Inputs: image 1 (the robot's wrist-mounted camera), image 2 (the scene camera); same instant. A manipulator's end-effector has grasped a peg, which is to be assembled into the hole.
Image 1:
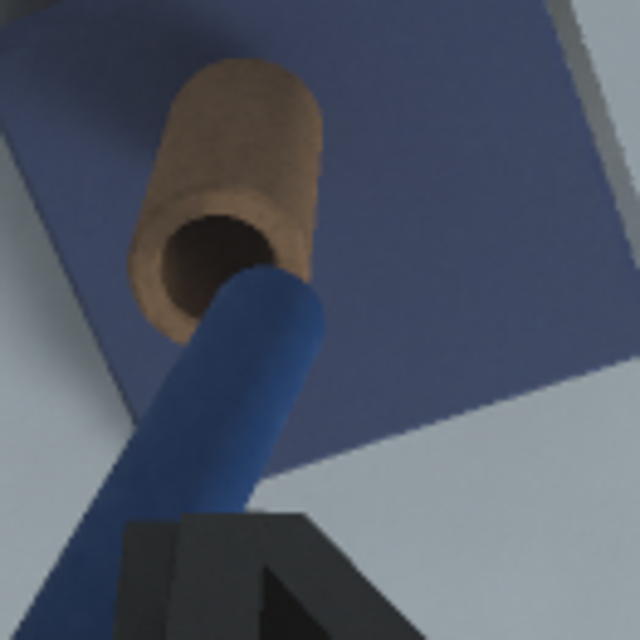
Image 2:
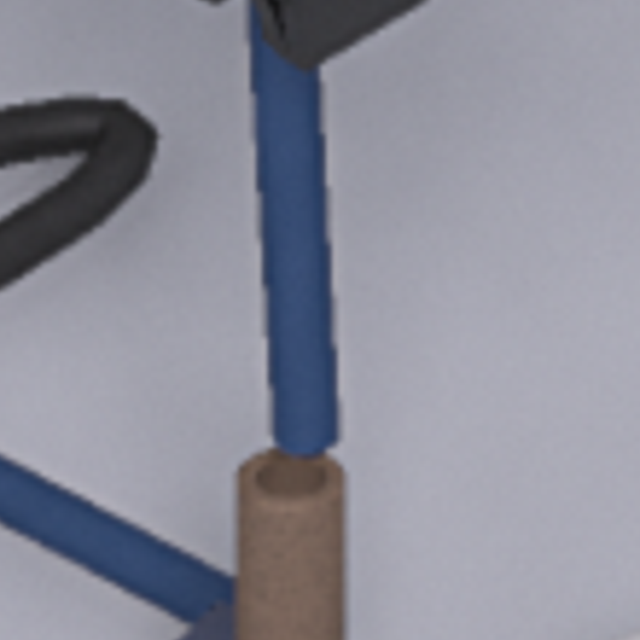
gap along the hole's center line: 5.0 mm
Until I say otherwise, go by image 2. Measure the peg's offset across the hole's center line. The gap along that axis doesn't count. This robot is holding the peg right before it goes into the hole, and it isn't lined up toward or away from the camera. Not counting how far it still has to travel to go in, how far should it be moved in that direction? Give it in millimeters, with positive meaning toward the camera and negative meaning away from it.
-2.8 mm
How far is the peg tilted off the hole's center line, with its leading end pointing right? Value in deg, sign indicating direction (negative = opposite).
3
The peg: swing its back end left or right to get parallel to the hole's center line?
right
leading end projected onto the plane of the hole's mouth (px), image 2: (306, 493)
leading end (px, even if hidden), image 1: (271, 315)
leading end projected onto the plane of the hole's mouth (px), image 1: (275, 281)
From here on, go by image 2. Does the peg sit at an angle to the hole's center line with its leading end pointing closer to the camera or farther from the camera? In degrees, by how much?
closer, 7 deg
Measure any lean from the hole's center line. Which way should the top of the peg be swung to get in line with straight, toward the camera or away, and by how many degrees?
Toward the camera, 7°
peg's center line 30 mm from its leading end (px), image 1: (139, 565)
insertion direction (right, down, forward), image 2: [-0.05, 0.90, 0.44]
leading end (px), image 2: (307, 446)
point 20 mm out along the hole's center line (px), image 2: (291, 284)
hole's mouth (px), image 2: (290, 475)
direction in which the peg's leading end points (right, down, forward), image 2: [0.02, 0.94, 0.33]
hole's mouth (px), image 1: (217, 271)
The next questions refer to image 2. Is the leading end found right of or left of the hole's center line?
right
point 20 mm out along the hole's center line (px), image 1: (188, 423)
